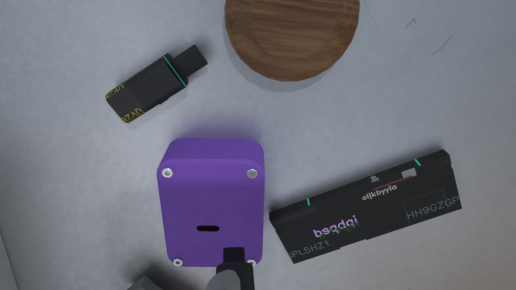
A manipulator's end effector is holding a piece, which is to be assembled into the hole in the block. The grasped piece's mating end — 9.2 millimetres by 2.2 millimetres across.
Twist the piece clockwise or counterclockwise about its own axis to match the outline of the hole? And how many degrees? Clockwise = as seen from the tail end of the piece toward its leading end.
1° counterclockwise
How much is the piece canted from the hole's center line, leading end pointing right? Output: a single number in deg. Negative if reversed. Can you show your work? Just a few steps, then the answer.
Leading end at (233, 248)
10 mm back along its center line: (234, 267)
If it were straight, that would be at (232, 266)
The difference has a component of 2.1 px right
At about 2.46 px/mm, that's 2.1 / 2.46 = 0.9 mm
Its tail end leans asin(0.9 / 10) = 5° that way, so its leading end points left
Final answer: -5
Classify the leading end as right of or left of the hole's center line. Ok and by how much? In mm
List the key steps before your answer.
Leading end at (233, 248), hole at (208, 228)
Gap along the axis ≈ 11.7 mm
Pushed straight in, it lands at (235, 230)
Its miss has a component of 27.3 px right
Scale that way ≈ 2.18 px/mm
Offset = 27.3 / 2.18 = 12.5 mm
Final answer: 12.5 mm right
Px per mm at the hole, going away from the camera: 1.7
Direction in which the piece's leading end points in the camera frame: [-0.08, -0.52, 0.85]
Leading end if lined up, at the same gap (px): (204, 246)
